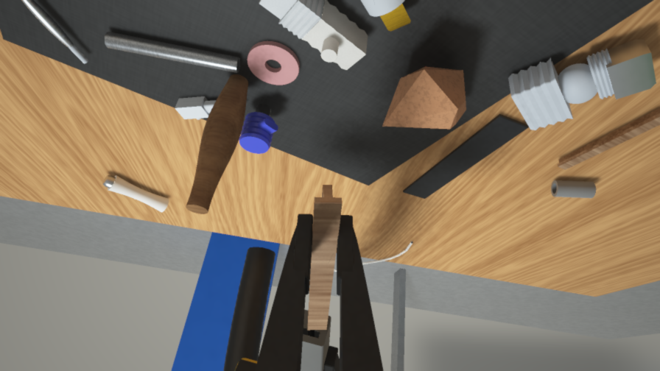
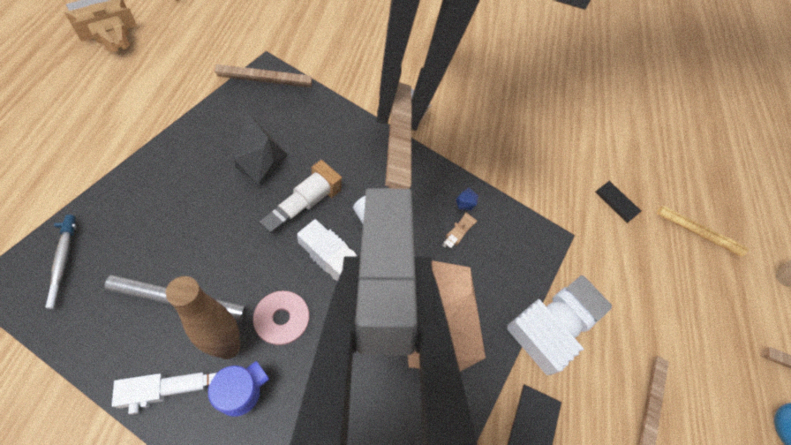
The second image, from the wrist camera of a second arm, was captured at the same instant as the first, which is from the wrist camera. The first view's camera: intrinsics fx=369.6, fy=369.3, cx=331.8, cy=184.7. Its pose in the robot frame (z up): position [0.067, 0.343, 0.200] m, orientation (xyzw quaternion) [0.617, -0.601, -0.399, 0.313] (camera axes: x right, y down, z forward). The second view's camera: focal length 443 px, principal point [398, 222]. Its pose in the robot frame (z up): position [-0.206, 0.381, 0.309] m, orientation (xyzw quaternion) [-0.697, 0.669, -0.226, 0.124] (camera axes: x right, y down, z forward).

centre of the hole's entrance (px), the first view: [312, 327]
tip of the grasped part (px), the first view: [316, 321]
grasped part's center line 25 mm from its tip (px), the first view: [319, 292]
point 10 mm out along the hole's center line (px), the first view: [312, 316]
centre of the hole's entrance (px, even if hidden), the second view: [388, 206]
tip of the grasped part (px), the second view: [395, 191]
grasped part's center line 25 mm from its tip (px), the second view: [397, 154]
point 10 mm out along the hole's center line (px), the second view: [388, 188]
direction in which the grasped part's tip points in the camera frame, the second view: [-0.02, 0.67, -0.74]
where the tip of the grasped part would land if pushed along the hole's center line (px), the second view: [395, 205]
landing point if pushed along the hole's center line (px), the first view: [316, 328]
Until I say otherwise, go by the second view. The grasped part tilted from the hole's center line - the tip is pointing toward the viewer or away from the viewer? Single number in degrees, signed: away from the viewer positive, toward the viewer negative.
-1
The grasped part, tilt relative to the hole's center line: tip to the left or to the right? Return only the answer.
left
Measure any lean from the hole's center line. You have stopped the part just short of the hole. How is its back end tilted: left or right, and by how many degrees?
Right, 2°
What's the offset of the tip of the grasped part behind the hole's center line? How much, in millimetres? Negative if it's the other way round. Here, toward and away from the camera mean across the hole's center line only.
0
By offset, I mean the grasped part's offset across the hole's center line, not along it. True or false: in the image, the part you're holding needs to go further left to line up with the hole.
True
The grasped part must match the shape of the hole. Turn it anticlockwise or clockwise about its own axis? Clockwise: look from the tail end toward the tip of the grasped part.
clockwise
